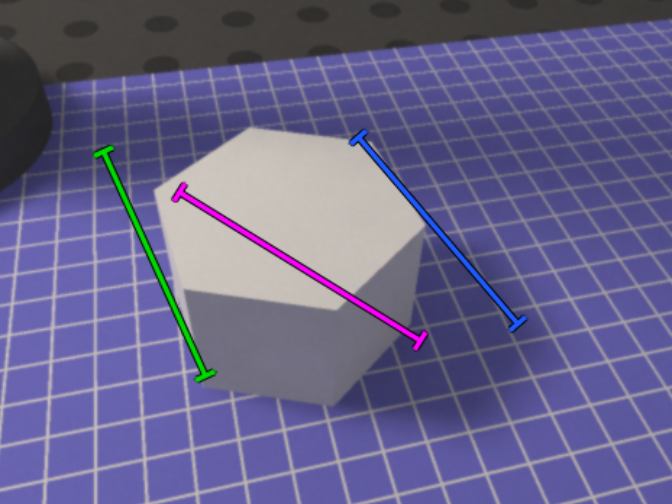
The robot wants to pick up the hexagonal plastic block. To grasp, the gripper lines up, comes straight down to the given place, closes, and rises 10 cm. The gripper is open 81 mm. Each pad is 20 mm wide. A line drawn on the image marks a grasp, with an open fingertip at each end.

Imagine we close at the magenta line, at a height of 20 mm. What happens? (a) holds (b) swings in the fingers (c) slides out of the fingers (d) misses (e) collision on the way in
a
